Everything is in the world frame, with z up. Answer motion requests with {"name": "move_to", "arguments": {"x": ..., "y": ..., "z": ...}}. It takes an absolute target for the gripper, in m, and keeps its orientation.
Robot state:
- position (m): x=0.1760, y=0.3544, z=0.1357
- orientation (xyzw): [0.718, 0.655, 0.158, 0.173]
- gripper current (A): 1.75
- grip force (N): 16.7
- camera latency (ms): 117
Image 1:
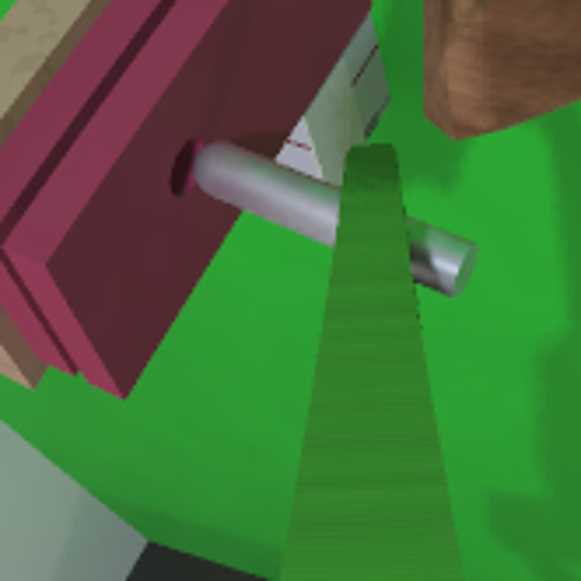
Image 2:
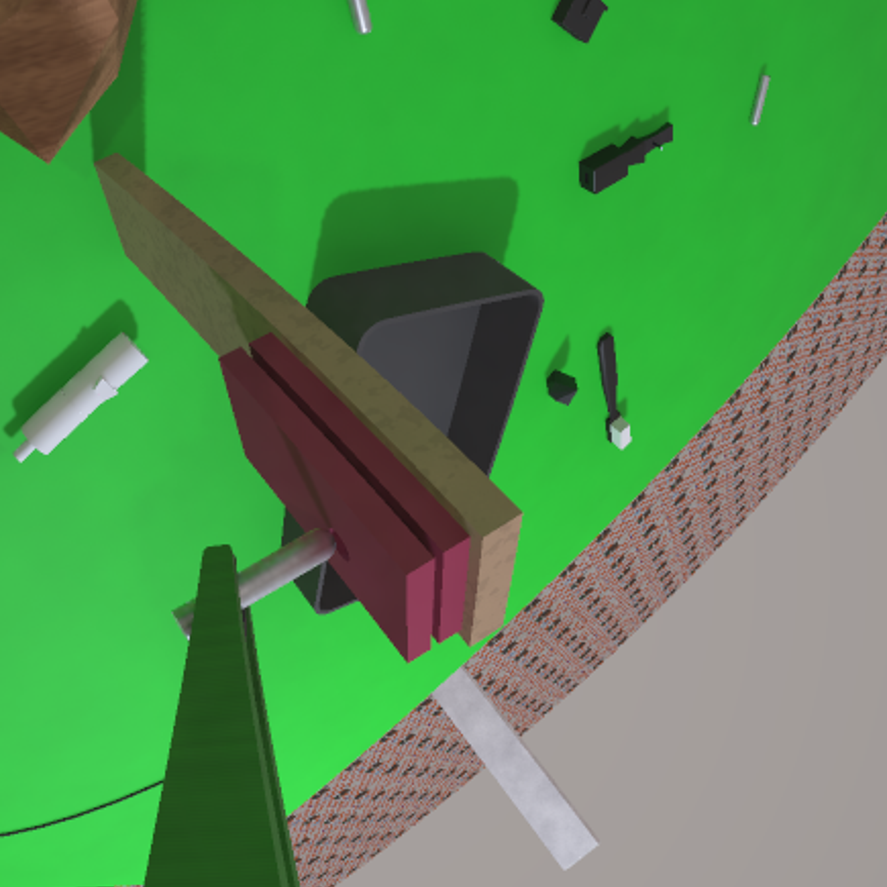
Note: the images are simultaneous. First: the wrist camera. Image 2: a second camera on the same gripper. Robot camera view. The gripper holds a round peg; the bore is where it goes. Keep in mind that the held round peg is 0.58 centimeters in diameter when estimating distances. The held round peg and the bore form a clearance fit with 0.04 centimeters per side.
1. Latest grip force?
16.7 N
